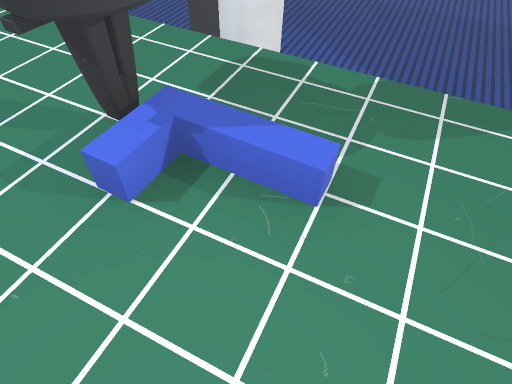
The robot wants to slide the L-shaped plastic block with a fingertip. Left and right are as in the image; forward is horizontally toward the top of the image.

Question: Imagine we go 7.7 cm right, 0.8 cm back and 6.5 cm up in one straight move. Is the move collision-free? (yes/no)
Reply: no
